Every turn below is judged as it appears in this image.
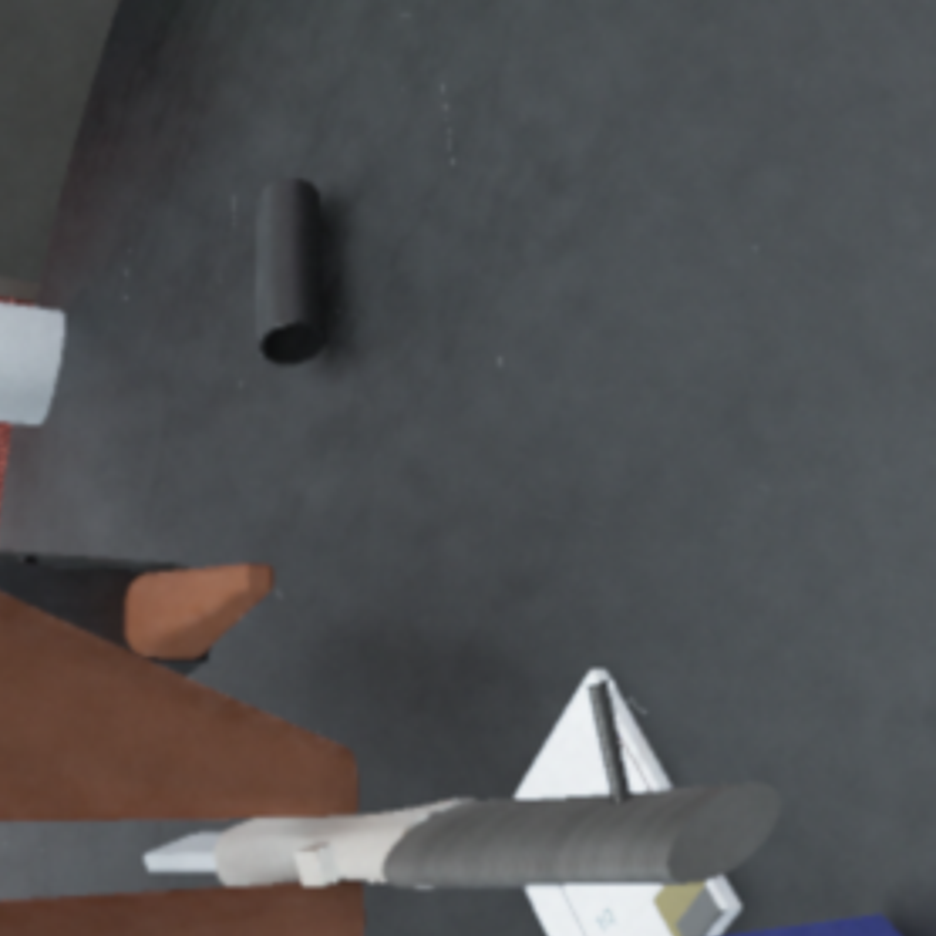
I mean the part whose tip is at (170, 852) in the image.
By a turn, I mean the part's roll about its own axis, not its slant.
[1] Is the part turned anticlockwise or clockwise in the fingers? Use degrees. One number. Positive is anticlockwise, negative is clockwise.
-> +17

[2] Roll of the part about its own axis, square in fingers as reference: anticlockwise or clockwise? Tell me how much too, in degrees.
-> 17° anticlockwise

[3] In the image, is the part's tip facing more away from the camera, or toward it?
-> away
